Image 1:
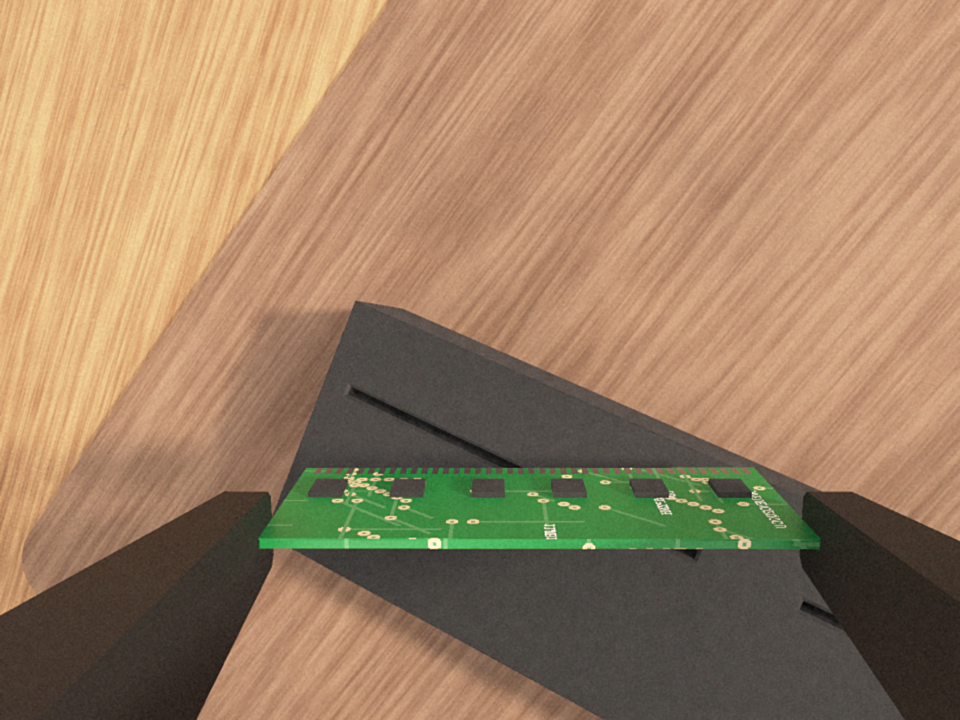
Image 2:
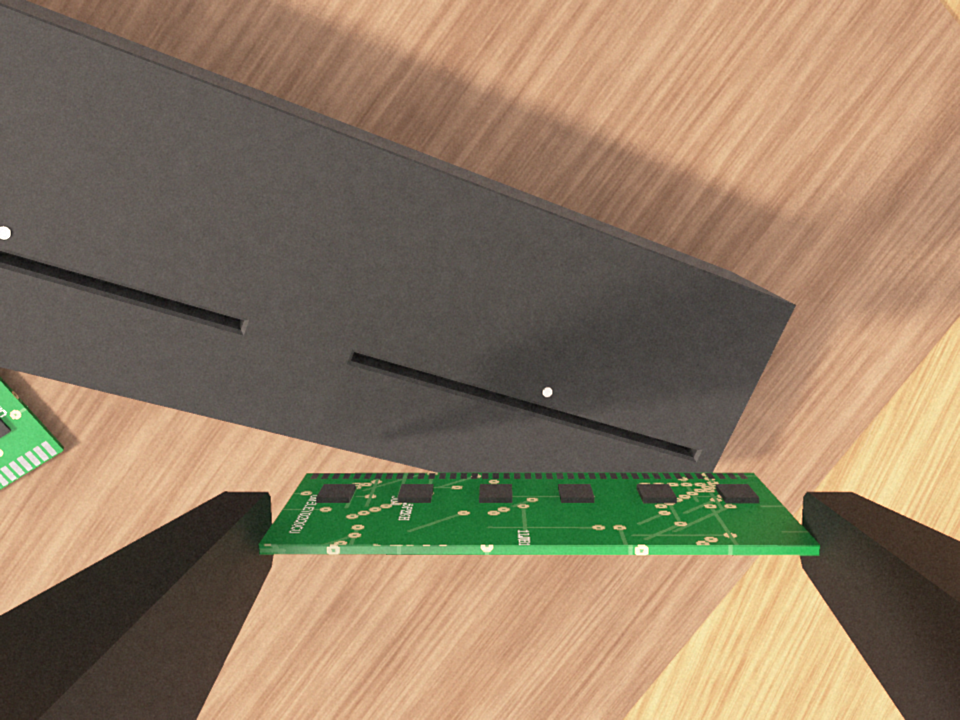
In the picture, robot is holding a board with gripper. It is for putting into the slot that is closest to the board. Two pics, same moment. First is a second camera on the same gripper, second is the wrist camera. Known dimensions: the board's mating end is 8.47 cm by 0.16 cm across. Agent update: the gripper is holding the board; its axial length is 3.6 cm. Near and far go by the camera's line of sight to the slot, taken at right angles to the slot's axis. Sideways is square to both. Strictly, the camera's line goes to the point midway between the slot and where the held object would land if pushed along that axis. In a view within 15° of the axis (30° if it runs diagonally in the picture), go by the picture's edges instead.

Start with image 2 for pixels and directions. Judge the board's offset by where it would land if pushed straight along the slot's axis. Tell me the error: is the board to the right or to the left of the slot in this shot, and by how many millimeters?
To the left, 9.6 millimeters

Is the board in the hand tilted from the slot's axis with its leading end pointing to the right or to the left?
right

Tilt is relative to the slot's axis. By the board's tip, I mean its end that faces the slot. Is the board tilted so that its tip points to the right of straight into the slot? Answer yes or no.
yes

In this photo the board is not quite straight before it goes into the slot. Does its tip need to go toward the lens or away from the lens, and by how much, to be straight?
Toward the lens, 19°

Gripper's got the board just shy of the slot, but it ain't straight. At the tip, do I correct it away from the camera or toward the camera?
Toward

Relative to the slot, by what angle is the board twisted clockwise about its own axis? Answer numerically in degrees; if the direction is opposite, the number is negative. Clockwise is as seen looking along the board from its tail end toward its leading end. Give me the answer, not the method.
-22

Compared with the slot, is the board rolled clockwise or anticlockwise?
anticlockwise

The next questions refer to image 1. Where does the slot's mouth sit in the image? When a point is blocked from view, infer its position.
(511, 467)

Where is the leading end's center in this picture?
(529, 471)

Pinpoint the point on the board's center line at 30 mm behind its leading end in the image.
(536, 528)

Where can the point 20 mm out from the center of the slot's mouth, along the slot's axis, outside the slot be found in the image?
(483, 478)

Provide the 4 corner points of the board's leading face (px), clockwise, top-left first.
(317, 467), (743, 467), (742, 475), (317, 475)

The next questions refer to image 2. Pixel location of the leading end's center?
(529, 476)

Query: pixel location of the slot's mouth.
(539, 410)

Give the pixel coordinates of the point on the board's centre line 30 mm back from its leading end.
(536, 534)

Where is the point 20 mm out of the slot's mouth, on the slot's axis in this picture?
(572, 451)

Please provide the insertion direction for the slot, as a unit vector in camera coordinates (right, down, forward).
[-0.27, -0.35, 0.89]

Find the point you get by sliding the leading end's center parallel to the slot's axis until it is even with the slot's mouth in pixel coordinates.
(493, 424)

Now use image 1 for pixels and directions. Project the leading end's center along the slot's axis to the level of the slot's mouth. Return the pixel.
(557, 460)

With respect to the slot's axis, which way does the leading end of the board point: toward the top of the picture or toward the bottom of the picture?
up

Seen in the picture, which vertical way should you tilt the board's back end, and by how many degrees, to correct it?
Up, 17°
